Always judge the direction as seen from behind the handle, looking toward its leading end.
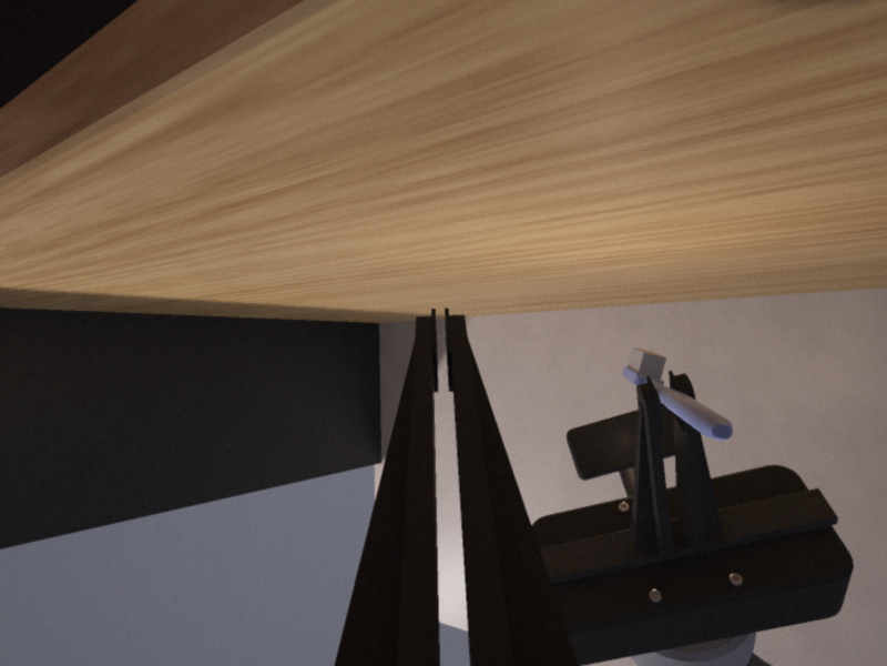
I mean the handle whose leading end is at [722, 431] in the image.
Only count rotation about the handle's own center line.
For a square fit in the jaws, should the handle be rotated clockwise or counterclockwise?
clockwise
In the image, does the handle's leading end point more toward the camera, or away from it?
toward
